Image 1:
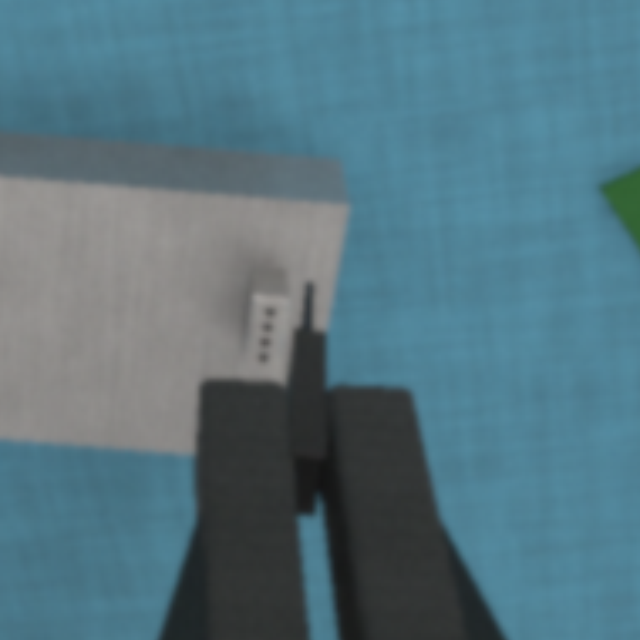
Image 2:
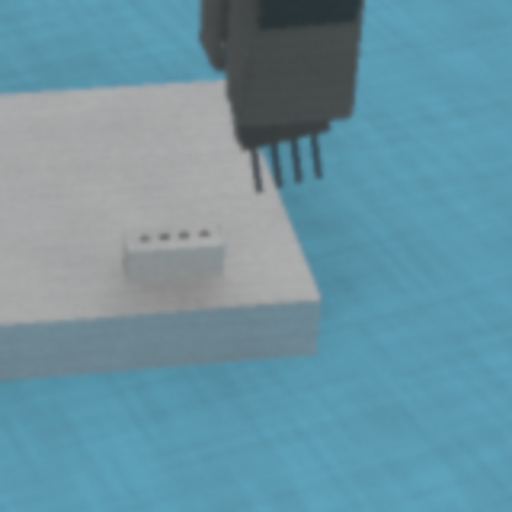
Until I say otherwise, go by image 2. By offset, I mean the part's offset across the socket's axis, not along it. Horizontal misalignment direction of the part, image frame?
right
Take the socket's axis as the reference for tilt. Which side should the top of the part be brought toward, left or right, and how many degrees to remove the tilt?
Right, 10°
